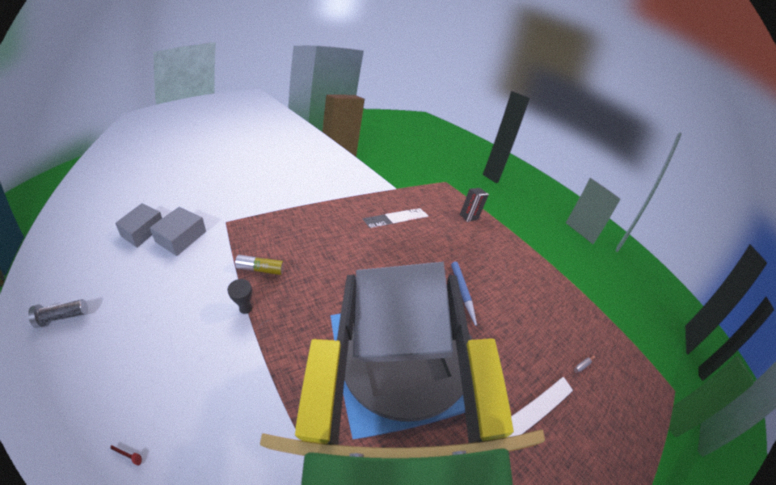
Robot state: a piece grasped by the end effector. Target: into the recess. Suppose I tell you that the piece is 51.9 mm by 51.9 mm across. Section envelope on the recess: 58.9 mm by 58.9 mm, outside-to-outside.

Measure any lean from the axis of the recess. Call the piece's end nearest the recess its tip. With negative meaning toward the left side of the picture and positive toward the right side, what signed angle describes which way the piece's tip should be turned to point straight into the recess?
-8°

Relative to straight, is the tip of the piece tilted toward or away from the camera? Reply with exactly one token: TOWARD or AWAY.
AWAY

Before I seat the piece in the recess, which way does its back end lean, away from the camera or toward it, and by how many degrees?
Toward the camera, by 17 degrees.

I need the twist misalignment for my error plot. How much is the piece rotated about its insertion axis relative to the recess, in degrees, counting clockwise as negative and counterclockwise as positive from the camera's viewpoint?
-15°
